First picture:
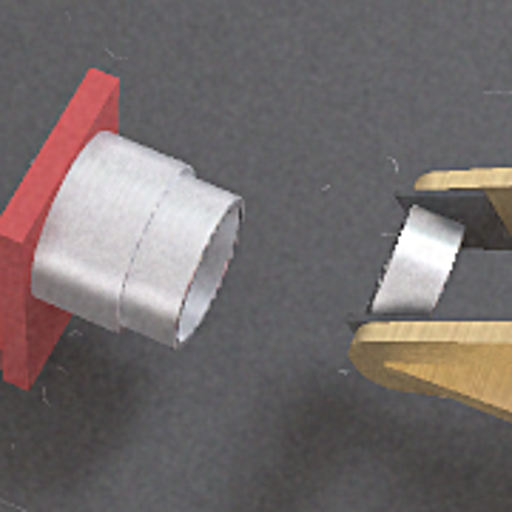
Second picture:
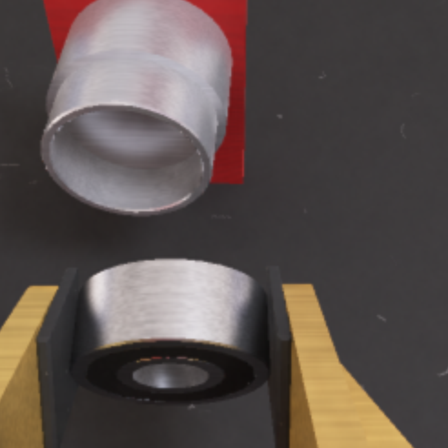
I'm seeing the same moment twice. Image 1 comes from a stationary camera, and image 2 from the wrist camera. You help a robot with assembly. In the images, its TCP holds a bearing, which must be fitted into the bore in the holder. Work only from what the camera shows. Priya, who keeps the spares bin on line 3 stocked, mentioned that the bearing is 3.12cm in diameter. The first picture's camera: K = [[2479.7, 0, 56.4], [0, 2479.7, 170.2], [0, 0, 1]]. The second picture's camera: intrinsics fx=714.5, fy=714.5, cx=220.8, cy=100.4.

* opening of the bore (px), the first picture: [210, 274]
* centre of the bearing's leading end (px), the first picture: [384, 271]
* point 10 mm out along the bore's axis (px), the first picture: [252, 292]
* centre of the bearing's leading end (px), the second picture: [173, 301]
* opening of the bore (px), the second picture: [126, 164]
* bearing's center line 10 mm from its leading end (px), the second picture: [171, 362]
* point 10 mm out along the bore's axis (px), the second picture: [118, 203]
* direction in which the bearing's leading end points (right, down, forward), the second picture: [-0.01, -0.78, 0.63]
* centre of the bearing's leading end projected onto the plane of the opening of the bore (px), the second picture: [193, 148]
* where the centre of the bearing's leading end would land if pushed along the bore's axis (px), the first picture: [239, 209]
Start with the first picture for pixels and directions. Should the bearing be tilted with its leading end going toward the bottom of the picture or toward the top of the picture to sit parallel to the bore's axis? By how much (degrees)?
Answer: 1° up
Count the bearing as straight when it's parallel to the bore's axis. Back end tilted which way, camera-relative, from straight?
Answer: Away from the camera.
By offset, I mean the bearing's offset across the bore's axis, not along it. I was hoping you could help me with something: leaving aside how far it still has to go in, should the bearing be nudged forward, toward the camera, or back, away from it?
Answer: forward
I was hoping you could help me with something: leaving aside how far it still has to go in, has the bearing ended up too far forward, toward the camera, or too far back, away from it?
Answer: back
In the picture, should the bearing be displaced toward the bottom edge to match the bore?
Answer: Yes
